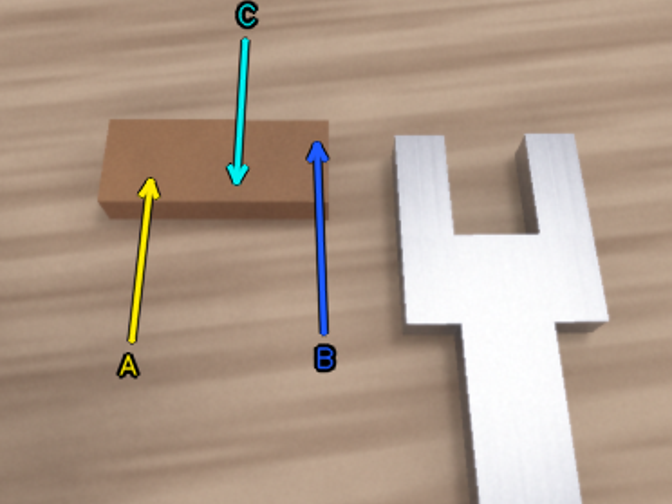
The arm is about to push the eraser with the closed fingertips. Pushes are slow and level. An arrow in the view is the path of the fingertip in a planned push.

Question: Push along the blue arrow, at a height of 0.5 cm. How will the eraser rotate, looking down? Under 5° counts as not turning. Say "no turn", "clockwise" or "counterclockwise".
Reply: counterclockwise
